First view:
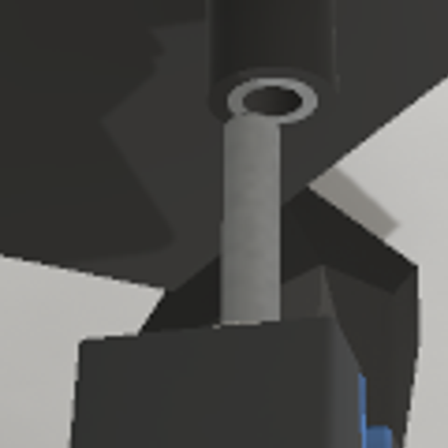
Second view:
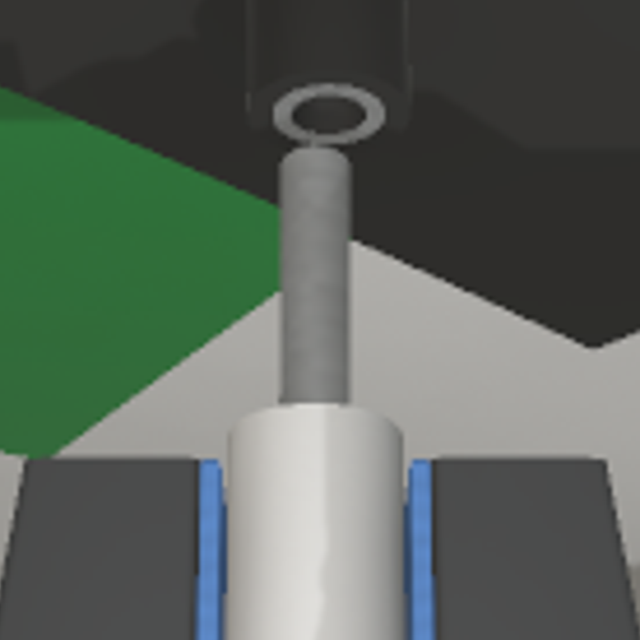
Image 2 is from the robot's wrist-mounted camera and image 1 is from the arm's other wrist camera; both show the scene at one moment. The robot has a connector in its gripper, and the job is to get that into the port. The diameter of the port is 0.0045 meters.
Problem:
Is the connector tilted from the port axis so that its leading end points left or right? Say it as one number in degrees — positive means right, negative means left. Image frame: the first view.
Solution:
1
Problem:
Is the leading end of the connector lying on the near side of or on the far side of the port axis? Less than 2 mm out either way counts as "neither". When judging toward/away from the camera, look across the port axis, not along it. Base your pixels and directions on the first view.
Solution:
neither
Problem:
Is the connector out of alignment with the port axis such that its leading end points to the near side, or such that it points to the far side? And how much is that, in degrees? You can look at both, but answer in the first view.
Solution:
0°
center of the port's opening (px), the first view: (272, 101)
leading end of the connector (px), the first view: (251, 121)
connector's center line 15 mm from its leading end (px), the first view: (251, 308)
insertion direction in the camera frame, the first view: [-0.01, -0.95, 0.31]
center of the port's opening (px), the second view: (328, 114)
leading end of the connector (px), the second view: (315, 155)
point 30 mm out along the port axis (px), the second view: (332, 601)
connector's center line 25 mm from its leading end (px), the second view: (315, 557)
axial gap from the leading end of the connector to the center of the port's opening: 2.0 mm
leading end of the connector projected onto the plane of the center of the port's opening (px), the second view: (315, 127)
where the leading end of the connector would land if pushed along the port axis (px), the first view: (251, 98)
